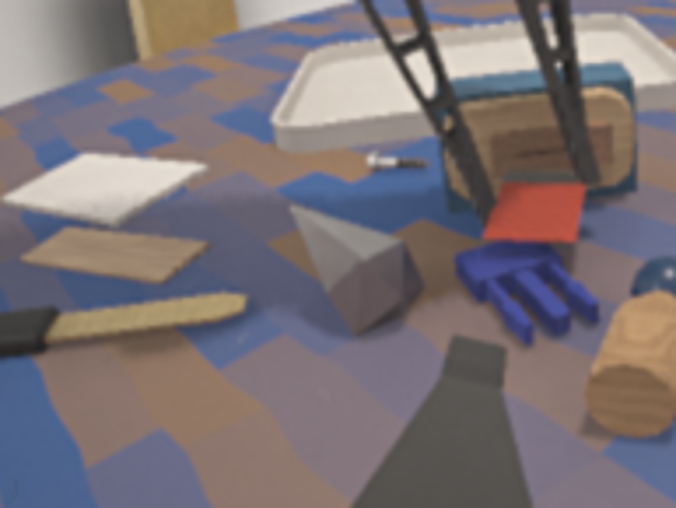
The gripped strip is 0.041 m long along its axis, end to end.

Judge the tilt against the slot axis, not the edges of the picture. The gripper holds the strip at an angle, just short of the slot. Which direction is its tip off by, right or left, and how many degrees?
Right, 16 degrees

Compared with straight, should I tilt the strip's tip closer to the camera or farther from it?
Farther from the camera.

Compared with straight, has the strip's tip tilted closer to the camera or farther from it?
Closer to the camera.

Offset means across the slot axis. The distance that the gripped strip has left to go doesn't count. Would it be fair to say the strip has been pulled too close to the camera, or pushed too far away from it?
pushed

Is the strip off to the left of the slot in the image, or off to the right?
It's off to the left.

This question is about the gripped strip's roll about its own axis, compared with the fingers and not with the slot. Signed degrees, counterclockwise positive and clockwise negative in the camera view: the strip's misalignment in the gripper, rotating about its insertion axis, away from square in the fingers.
-13°
